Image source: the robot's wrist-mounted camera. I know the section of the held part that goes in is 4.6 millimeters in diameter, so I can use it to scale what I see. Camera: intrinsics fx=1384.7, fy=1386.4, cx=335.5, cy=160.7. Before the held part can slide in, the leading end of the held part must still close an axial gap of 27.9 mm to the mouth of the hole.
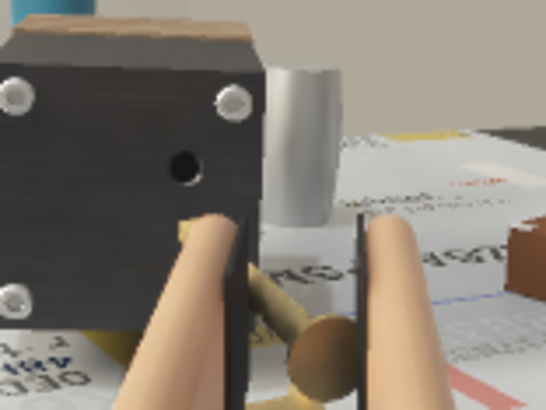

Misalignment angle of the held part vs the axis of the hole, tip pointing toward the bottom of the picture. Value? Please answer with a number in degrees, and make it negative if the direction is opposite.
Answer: -0.9
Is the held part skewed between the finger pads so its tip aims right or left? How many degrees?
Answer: 21.1° left
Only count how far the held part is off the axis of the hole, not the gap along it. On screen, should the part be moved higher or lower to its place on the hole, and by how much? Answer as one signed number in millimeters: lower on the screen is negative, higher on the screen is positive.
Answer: +3.1 mm
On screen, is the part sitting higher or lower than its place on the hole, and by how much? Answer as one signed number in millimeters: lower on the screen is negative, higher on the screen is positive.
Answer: -3.1 mm
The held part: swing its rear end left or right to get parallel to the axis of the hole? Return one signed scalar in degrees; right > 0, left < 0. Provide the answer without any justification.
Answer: -14.4
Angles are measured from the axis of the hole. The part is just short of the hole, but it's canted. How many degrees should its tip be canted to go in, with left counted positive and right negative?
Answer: -14.4°
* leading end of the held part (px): (182, 223)
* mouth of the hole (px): (184, 168)
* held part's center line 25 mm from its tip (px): (228, 265)
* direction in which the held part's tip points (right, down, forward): [-0.36, -0.20, 0.91]
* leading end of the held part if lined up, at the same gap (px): (186, 203)
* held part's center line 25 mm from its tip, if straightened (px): (183, 265)
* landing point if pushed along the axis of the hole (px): (180, 185)
